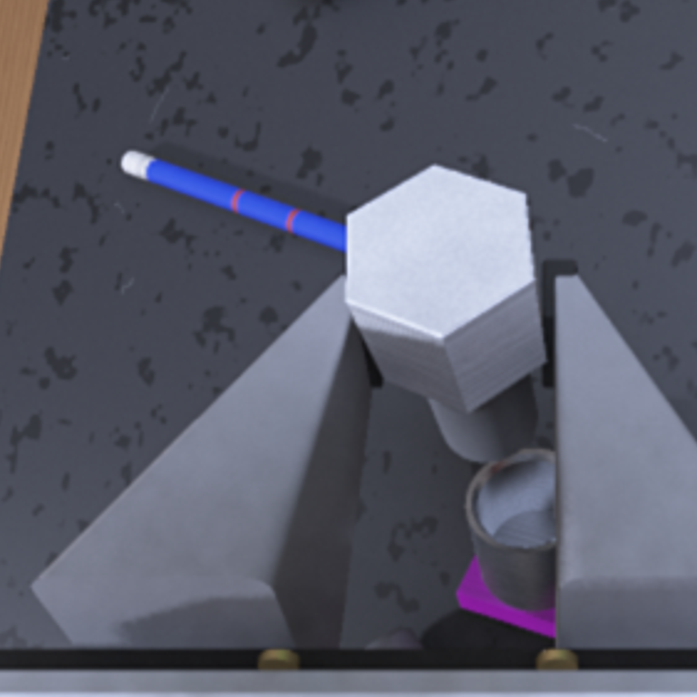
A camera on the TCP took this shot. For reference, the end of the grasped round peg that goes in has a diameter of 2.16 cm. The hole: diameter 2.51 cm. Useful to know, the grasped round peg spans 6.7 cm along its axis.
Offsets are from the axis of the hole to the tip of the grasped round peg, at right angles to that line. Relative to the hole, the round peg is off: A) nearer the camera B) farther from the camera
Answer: B

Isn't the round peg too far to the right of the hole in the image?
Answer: No

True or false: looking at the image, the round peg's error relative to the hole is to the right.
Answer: False

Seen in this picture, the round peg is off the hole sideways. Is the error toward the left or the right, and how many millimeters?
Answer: Toward the left, 5.6 mm

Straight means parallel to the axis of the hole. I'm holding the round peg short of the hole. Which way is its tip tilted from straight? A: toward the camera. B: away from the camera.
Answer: B
